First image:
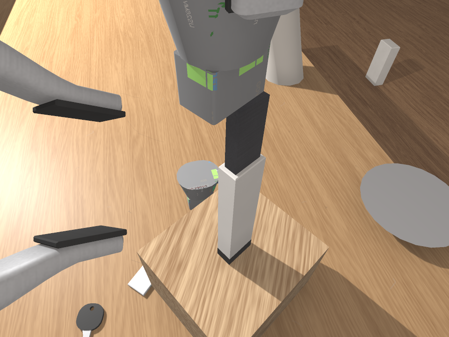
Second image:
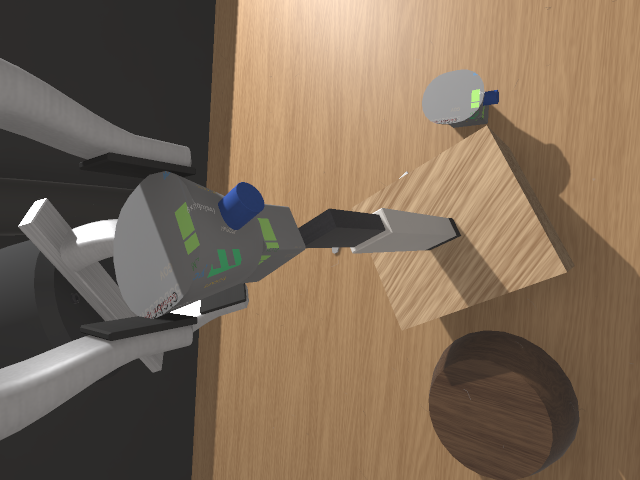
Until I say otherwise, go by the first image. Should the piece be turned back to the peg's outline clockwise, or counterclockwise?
clockwise

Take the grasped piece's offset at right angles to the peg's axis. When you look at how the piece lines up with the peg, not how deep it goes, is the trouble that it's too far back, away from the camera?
No

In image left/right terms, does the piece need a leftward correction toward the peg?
No

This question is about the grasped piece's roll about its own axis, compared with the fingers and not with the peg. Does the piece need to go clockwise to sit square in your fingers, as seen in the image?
Yes
